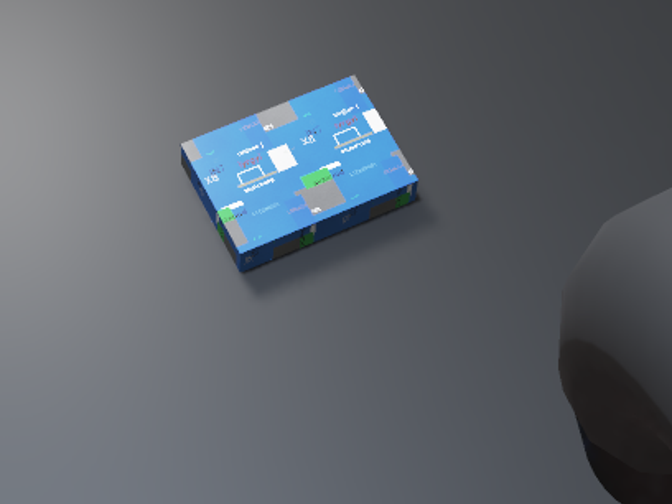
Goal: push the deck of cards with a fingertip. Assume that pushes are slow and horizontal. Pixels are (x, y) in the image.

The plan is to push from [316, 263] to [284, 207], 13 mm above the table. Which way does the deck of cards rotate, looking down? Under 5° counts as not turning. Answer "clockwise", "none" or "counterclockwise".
clockwise
